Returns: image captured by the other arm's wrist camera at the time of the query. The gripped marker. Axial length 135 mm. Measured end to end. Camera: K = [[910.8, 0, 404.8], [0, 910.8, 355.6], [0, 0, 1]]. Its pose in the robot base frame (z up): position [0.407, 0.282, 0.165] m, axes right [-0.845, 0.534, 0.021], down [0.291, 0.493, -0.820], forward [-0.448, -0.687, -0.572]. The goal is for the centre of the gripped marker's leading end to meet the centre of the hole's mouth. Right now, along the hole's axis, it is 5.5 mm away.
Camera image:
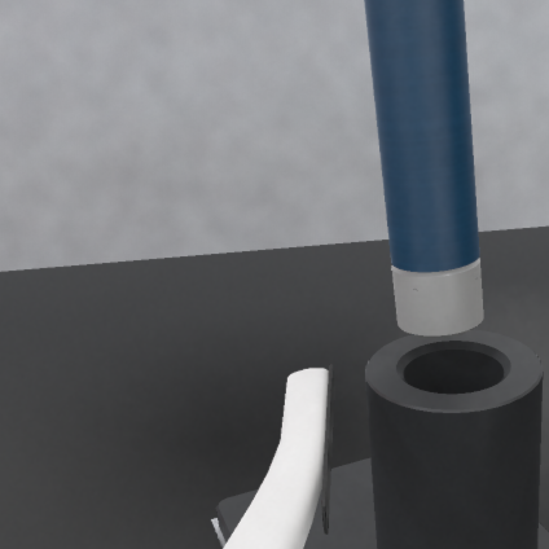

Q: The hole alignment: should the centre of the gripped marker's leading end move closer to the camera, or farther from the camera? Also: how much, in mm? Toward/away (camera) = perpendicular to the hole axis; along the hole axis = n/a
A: 7.2 mm closer
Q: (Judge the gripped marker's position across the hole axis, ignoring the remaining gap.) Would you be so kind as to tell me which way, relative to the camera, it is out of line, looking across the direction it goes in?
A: Away from the camera
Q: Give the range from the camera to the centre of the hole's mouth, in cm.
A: 17.4 cm
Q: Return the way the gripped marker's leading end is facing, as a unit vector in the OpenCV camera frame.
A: [0.09, 0.91, 0.40]
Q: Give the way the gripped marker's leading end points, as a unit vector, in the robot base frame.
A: [0.01, 0.23, -0.97]
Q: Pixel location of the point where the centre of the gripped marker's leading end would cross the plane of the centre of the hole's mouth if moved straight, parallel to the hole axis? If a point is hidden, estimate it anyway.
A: (441, 349)
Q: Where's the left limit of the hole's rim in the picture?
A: (403, 367)
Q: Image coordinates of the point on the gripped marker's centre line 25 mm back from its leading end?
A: (430, 198)
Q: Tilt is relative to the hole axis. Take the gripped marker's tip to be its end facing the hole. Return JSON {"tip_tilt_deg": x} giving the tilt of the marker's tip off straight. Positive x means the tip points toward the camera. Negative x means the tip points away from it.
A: {"tip_tilt_deg": 3}
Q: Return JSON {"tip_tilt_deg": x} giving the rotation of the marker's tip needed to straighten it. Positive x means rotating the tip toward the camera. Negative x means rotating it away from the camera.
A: {"tip_tilt_deg": -3}
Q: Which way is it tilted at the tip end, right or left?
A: right
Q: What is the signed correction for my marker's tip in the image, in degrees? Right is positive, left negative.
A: -3°
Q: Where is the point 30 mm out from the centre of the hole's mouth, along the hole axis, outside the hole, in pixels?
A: (450, 214)
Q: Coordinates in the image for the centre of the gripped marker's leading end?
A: (440, 324)
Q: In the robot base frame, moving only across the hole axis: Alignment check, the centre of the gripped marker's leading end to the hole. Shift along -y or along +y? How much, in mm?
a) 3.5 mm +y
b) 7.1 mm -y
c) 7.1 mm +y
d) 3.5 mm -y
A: c
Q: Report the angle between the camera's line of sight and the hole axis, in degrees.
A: 62
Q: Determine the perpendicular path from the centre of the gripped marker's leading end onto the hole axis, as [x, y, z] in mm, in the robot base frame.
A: [2.2, 7.1, 1.1]
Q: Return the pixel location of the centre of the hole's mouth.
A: (453, 365)
